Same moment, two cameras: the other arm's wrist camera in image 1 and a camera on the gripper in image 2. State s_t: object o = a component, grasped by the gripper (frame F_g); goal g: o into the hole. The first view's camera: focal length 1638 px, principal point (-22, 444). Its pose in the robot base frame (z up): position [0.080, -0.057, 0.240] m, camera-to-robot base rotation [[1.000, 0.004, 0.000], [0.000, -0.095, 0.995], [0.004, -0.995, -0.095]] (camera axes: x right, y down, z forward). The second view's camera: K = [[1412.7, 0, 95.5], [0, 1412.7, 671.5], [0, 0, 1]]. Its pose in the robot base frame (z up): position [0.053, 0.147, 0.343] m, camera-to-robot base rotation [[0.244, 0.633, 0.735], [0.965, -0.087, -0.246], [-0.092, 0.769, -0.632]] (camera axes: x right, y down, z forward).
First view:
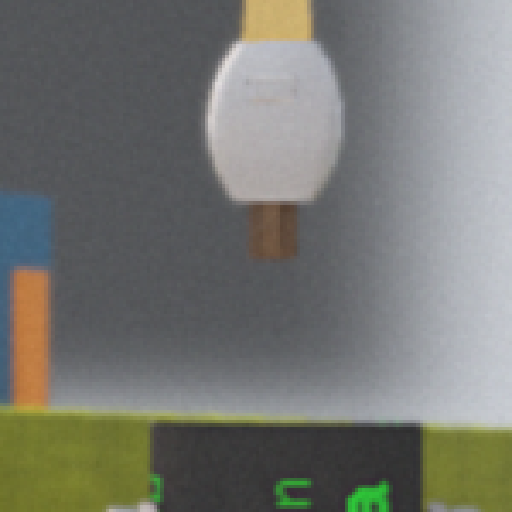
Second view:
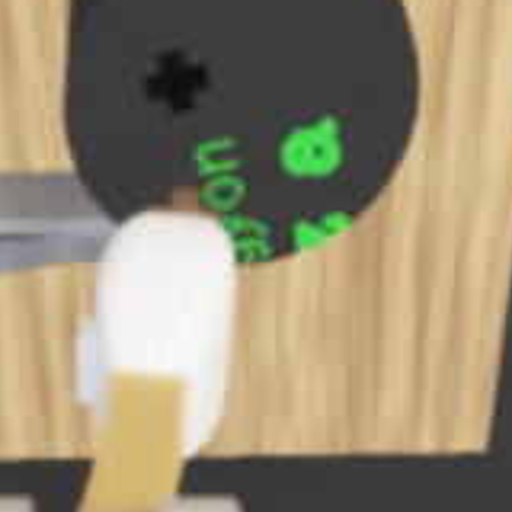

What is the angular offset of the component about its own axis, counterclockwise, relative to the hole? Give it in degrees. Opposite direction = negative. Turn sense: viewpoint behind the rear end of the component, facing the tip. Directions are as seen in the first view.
-14

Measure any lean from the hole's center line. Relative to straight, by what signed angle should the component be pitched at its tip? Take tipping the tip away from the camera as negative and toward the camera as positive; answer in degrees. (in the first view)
+8°

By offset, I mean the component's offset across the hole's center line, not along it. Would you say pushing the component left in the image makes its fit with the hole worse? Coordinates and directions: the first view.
No

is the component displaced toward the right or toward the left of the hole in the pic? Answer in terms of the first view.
toward the right

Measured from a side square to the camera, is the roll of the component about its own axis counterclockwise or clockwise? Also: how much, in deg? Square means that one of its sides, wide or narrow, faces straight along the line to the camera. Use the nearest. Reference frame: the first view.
Can't tell exactly from this view: probably between 25 degrees clockwise and 9 degrees counterclockwise. I'd look again from closer, or from another side.
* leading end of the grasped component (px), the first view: (272, 258)
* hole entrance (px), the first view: (257, 422)
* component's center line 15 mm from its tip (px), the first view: (275, 123)
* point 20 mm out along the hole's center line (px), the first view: (258, 246)
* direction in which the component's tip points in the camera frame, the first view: [0.01, 0.99, 0.15]
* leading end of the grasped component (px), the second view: (186, 217)
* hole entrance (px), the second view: (176, 82)
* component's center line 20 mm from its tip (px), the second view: (154, 379)
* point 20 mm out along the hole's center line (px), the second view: (181, 208)
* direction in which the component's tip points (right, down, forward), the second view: [0.15, -0.77, 0.62]
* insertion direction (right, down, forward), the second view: [0.02, -0.76, 0.65]
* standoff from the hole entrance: 18.6 mm
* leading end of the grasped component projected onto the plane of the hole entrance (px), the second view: (180, 100)
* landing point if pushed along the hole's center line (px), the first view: (272, 422)

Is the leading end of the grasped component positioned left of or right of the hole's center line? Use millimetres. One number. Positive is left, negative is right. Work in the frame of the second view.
-0.3
